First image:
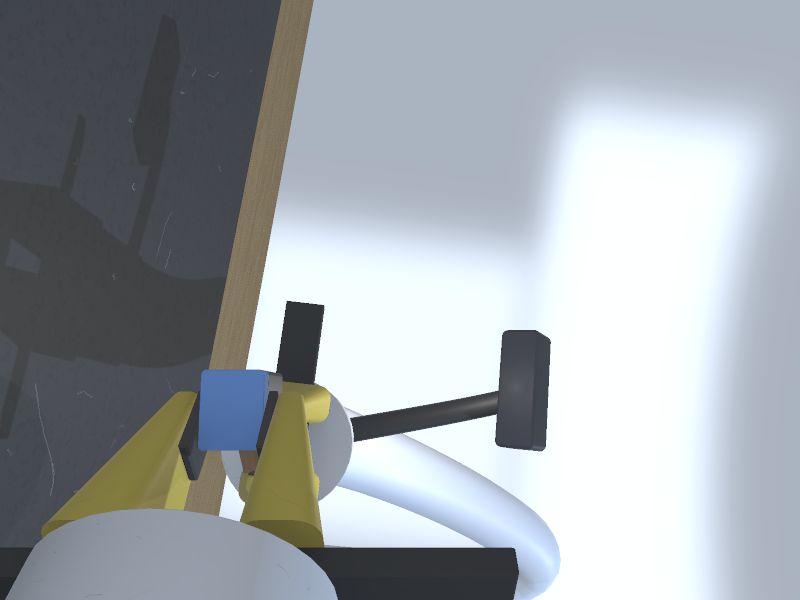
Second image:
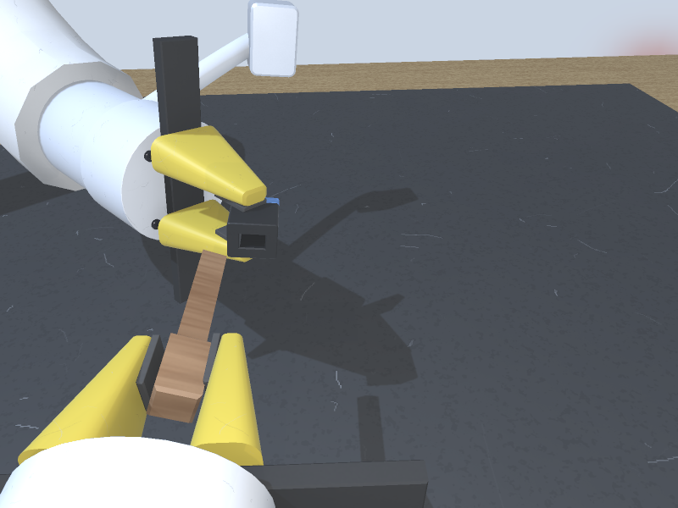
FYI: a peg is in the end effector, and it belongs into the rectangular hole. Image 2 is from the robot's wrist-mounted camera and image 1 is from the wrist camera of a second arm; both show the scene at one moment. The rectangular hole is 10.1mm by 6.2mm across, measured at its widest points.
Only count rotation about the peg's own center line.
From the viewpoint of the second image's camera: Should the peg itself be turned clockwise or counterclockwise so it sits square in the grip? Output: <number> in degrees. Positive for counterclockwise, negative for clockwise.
21.7

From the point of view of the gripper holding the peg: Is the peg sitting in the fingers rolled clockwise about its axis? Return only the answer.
Yes

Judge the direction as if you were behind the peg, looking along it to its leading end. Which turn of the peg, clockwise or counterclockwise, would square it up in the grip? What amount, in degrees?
Counterclockwise, 21.7°

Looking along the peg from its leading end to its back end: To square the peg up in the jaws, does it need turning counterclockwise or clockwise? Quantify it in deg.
Clockwise, 21.7°
